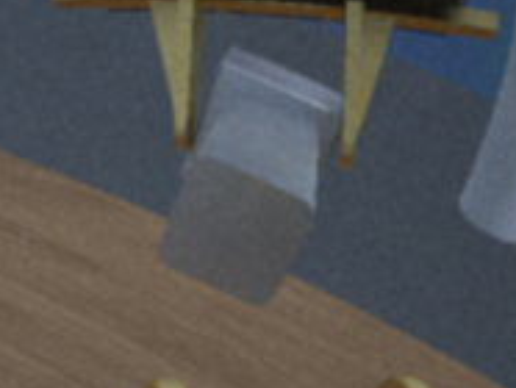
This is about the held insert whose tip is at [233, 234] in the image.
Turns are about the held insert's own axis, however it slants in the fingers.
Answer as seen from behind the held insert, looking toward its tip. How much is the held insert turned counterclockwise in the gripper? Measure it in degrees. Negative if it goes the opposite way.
+19
